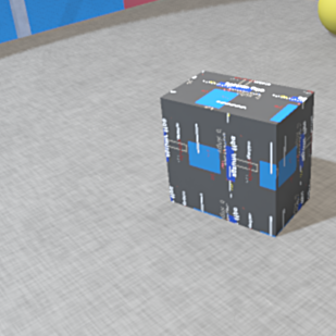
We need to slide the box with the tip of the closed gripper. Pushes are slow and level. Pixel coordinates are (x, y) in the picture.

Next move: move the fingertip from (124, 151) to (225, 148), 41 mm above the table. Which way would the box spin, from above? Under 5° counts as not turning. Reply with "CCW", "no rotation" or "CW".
no rotation
